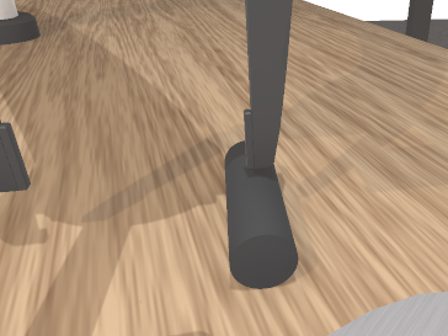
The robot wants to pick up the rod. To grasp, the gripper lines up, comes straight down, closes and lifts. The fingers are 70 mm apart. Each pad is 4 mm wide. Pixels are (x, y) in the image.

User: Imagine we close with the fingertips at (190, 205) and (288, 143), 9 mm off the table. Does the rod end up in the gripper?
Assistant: No.
